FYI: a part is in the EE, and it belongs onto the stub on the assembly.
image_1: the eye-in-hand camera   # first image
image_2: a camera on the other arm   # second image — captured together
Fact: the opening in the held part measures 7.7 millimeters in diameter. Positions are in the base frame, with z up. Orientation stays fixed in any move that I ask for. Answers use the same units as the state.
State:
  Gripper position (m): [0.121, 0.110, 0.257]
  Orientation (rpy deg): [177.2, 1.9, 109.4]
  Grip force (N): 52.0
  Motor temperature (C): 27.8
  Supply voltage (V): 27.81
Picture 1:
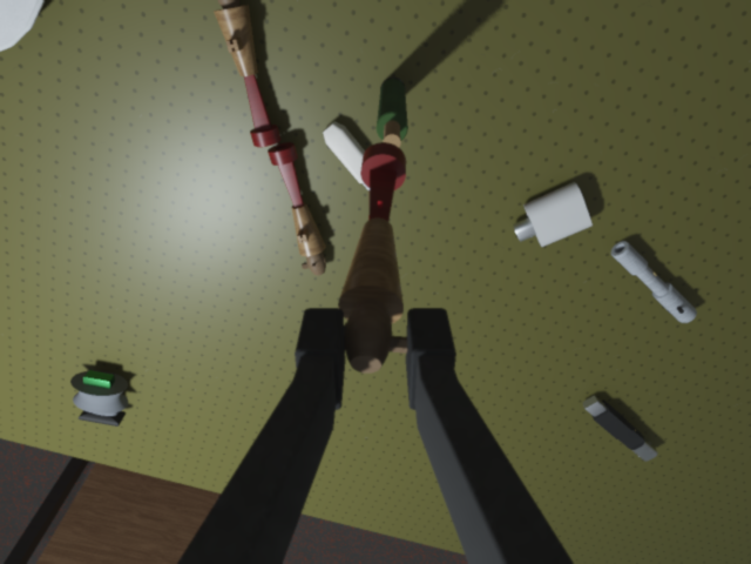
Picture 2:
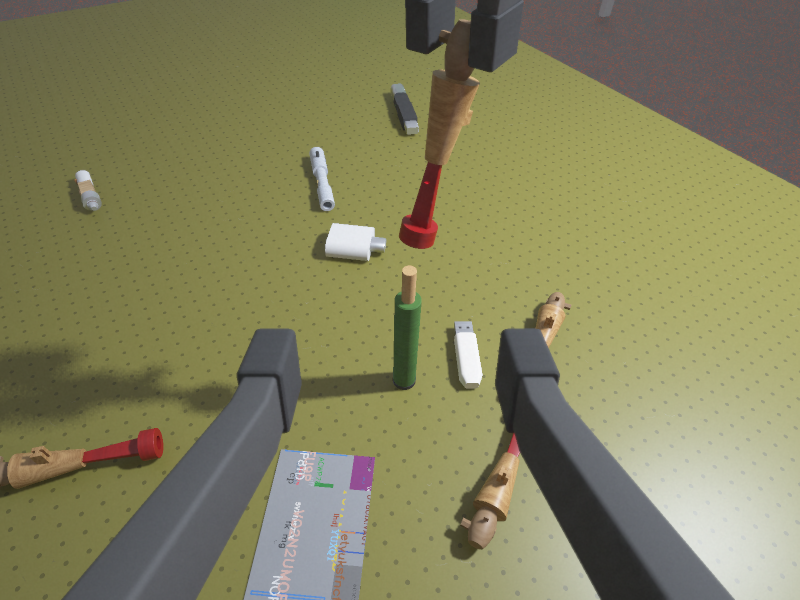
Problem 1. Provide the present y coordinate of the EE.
0.110

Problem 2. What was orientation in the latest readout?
[177.2, 1.9, 109.4]

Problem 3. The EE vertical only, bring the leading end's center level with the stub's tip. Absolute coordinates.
[0.121, 0.110, 0.235]

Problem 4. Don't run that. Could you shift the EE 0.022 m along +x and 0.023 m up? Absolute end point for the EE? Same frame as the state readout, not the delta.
[0.143, 0.110, 0.280]
